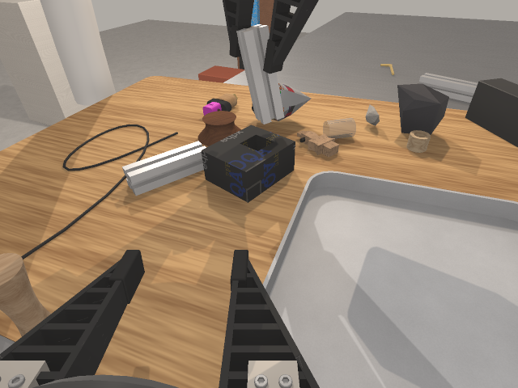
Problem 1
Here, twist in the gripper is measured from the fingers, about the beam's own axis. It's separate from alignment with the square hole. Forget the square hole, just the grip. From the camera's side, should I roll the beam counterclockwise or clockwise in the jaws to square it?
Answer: counterclockwise

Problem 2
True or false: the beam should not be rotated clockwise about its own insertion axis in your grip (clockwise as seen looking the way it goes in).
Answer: True

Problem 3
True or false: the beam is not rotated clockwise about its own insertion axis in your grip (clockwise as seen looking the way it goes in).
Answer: False

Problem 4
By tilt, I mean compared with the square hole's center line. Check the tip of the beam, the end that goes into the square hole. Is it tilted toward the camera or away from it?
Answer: Toward the camera

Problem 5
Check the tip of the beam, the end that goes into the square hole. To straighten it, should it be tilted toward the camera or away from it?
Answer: Away from it

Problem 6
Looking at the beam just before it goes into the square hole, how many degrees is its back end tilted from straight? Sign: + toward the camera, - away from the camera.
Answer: -3°

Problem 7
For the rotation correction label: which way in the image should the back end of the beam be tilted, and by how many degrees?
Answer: Right, 11°

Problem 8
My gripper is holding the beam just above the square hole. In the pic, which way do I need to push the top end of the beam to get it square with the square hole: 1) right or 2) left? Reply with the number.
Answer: 1

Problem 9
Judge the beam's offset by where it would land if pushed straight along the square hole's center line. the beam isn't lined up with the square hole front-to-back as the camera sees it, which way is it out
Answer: back, away from the camera

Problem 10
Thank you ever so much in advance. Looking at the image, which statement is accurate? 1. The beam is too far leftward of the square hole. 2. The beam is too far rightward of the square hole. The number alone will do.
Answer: 2

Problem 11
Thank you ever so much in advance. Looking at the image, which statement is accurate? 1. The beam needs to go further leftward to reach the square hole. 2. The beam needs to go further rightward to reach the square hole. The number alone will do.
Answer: 1

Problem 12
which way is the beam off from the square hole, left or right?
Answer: right

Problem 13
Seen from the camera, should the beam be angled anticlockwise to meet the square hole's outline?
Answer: Yes

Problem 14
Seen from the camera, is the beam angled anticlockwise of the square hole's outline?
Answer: No

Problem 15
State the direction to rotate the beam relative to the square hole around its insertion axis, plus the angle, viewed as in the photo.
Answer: counterclockwise, 27°
